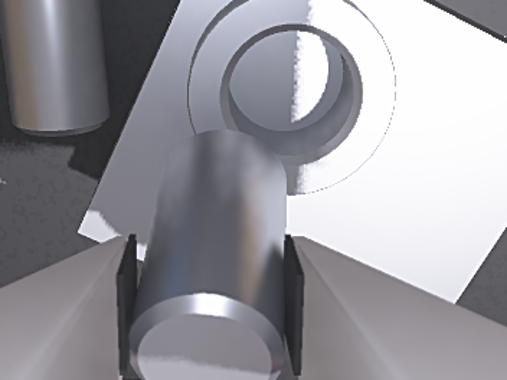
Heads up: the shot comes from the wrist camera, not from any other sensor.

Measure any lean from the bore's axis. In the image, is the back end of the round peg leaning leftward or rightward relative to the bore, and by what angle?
Leftward, 5°

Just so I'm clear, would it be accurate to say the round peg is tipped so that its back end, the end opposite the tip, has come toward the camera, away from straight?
No

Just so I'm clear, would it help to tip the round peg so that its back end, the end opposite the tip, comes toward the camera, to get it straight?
Yes

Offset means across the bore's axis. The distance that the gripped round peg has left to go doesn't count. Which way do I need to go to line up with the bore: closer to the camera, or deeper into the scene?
Closer to the camera.

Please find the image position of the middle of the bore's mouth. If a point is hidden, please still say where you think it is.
x=291, y=97

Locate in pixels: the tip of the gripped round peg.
x=224, y=178

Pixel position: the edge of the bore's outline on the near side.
x=285, y=33

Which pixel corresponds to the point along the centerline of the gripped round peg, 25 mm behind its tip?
x=215, y=256

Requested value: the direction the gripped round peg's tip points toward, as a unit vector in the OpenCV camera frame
[0.07, -0.65, 0.76]

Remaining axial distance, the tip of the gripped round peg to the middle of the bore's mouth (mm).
Can't tell exactly when looking along the axis: about 2 to 22 mm. A side view would help.

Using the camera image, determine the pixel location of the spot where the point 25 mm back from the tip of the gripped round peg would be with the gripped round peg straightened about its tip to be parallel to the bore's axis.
x=223, y=224

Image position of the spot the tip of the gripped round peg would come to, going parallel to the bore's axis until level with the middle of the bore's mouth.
x=224, y=163
